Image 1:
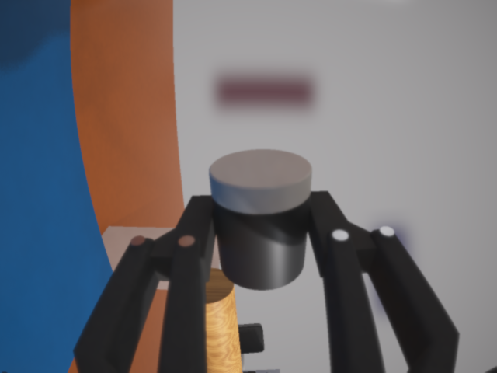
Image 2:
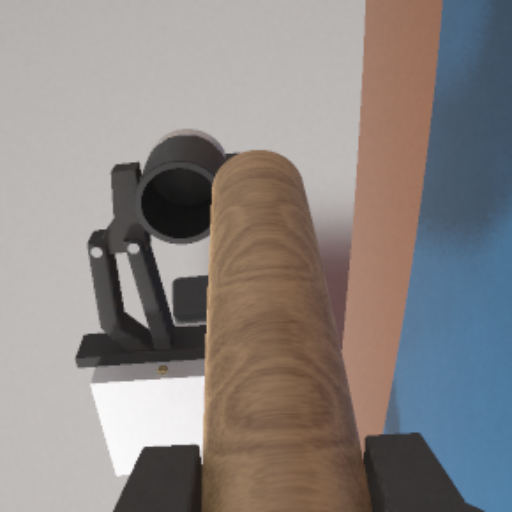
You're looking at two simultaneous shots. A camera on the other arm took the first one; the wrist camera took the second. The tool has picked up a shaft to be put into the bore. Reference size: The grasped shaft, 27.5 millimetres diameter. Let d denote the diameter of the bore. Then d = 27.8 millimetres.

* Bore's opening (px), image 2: (179, 204)
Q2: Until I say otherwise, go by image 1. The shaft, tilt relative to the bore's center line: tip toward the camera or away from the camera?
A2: Away
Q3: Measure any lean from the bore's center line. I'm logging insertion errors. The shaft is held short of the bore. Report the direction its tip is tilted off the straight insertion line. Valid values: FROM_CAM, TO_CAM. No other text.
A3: FROM_CAM
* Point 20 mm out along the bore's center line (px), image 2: (174, 228)
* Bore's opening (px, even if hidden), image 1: (262, 260)
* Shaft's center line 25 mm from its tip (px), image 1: (212, 315)
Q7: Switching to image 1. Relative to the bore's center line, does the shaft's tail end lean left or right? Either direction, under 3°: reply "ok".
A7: ok
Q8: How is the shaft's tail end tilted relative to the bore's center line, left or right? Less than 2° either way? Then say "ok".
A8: ok
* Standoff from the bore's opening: 29.2 mm
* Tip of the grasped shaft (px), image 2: (258, 191)
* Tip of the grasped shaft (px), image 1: (207, 284)
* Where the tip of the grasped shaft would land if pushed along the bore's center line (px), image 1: (198, 239)
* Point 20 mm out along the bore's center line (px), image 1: (262, 293)
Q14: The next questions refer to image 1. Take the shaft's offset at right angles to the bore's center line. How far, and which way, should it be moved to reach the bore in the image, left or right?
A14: 25.5 mm right
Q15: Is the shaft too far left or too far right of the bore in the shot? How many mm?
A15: Left, 25.5 mm
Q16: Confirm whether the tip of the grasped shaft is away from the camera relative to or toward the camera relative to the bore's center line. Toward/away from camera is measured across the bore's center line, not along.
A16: Away
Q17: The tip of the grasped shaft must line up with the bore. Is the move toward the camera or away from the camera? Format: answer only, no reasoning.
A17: Toward
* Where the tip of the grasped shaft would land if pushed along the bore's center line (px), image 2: (255, 159)
